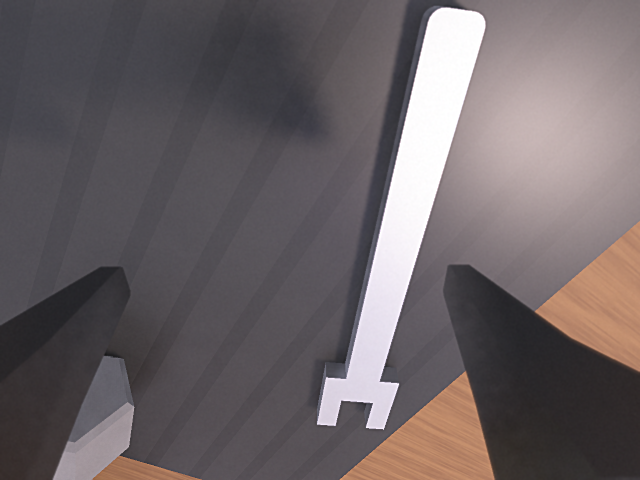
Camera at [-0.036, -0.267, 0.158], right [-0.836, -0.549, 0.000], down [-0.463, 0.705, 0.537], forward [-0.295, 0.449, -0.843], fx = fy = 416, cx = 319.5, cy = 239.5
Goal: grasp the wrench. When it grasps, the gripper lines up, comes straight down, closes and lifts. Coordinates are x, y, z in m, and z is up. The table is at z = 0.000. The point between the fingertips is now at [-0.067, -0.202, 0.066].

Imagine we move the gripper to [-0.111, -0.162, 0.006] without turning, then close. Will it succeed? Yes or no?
Yes

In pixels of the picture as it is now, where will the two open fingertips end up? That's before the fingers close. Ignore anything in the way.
[237, 298] and [425, 297]

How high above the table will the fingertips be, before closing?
0.006 m

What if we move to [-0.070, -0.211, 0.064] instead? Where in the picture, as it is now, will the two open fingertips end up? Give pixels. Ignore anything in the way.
[151, 257] and [473, 255]

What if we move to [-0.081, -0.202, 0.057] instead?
[180, 282] and [471, 280]
